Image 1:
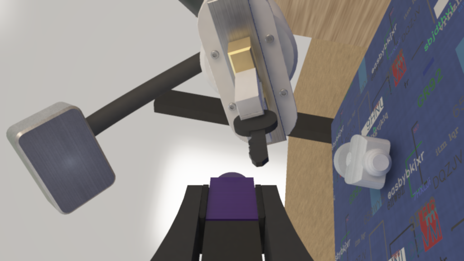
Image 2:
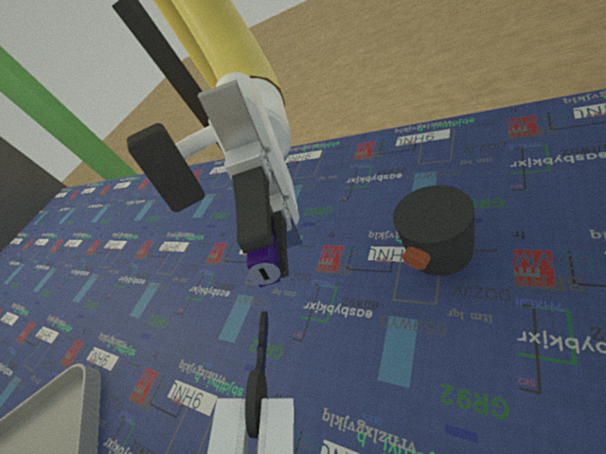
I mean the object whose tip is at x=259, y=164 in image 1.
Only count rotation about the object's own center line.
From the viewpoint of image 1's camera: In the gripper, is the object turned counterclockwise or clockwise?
clockwise
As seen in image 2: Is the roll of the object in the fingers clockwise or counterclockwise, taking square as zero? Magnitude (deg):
7 degrees counterclockwise
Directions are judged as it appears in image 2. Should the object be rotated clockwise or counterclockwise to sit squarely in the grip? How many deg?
7 degrees clockwise
